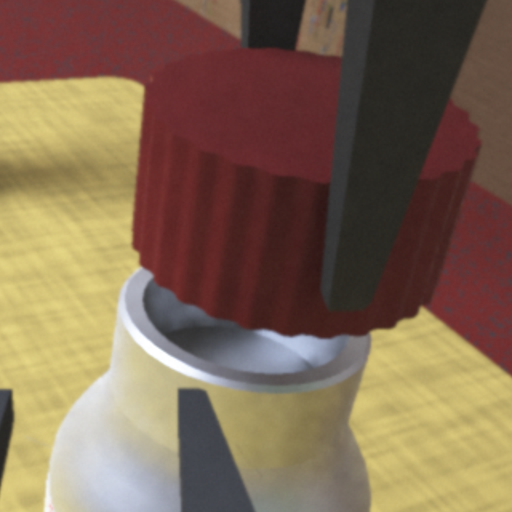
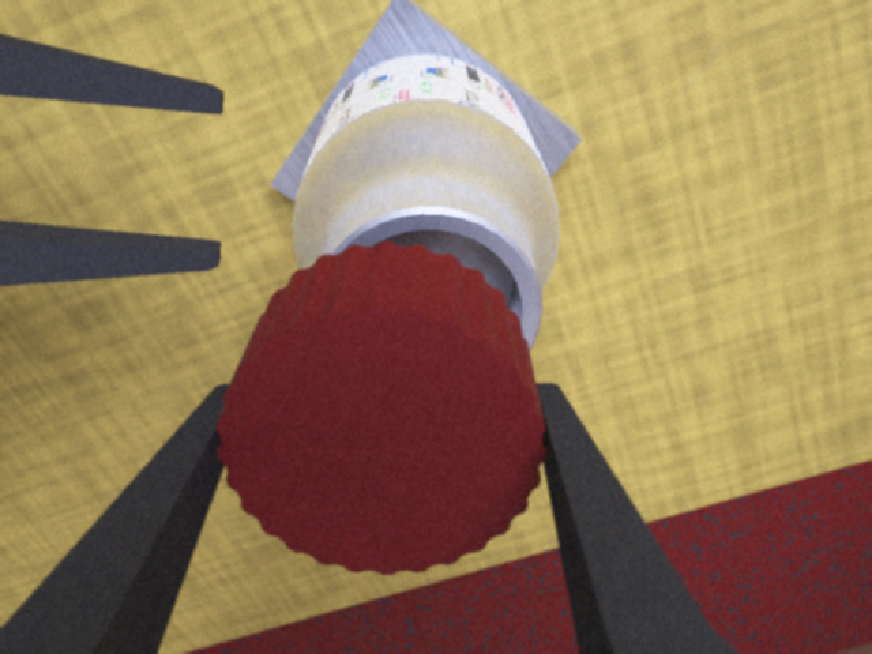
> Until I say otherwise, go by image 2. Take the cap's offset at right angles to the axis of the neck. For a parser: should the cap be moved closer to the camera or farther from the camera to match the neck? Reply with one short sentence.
It should be moved closer to the camera.

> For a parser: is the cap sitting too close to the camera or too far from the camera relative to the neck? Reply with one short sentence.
It is too far from the camera.

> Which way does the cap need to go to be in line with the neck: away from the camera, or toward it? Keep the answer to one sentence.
It needs to go toward the camera.

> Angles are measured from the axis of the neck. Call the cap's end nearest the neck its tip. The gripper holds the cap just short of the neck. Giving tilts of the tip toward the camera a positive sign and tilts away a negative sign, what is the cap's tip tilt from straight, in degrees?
-2°

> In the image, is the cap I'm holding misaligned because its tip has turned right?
Yes

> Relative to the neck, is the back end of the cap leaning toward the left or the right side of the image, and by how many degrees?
Toward the left side, 2 degrees

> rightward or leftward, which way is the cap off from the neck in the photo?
leftward

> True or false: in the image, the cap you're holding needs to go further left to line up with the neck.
False

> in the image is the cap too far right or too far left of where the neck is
too far left
